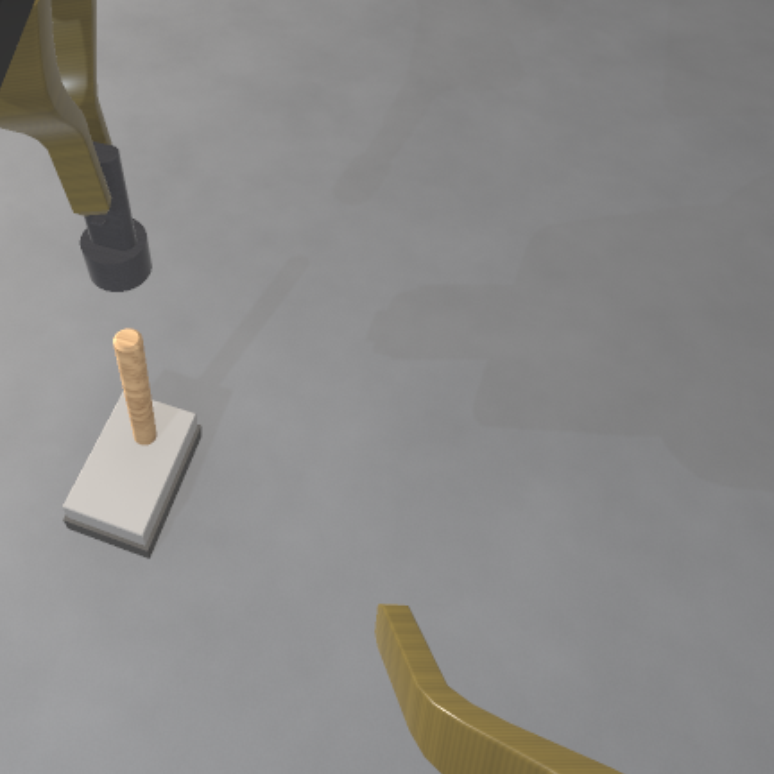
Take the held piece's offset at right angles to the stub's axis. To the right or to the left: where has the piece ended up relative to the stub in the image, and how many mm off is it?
To the right, 1.5 mm
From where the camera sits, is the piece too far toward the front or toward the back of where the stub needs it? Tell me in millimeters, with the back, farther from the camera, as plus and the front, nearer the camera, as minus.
+1.5 mm
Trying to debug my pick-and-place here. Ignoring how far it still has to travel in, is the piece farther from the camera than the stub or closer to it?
Farther
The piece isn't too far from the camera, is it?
Yes, it is.
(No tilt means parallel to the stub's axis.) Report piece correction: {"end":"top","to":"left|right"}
{"end":"top","to":"right"}
